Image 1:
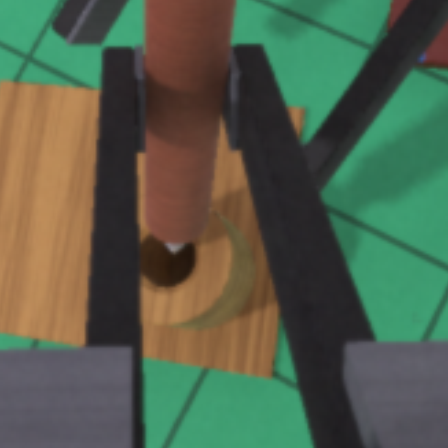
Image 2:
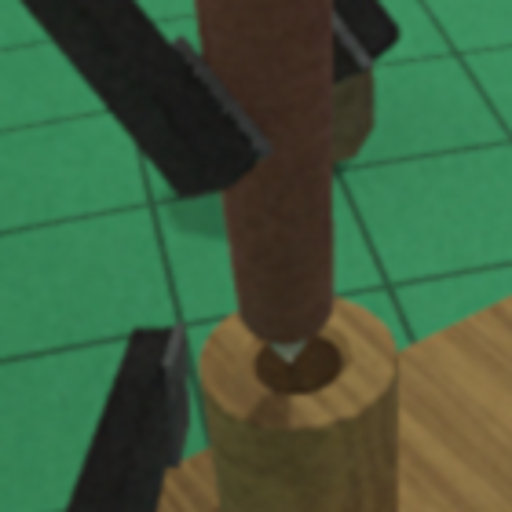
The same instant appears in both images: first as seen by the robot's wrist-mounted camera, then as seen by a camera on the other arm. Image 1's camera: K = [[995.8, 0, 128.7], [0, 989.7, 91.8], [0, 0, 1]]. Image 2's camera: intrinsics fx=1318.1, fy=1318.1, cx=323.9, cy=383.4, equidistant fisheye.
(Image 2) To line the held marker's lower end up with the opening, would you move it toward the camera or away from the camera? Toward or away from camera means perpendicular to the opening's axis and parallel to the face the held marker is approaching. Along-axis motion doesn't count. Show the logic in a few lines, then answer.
Image 2: leading end at (289, 357), opening at (298, 356)
Image 1: leading end at (174, 249), opening at (165, 256)
Let g be the gap along the axis, d the offset away from image 2's camera, and s the offset to the right in image 2
s ≈ -1.3 mm
In image 2 it looks 0.0 mm out along the axis: 0.73 g + 0.68 d = 0.0
In image 1 it looks -2.2 mm across the axis (down is positive): 0.97 d - 0.25 s = -2.2
Solving: g = 2.4 mm, d = -2.6 mm
Answer: away
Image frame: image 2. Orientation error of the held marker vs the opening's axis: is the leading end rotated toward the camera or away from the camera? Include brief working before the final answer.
If it were straight, the held marker would be seen about 47° from end-on
It's seen about 25° from end-on
Its back end leans 47 - 25 = 22° toward the camera, so its leading end points away from the camera
Answer: away
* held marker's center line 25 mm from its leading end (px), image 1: (177, 199)
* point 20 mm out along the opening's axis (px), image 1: (143, 246)
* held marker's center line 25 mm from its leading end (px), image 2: (283, 276)
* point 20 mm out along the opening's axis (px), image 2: (290, 253)
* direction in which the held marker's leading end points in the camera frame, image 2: [0.01, 0.41, 0.91]
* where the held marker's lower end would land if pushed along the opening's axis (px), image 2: (290, 369)
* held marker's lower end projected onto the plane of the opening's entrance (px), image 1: (176, 250)
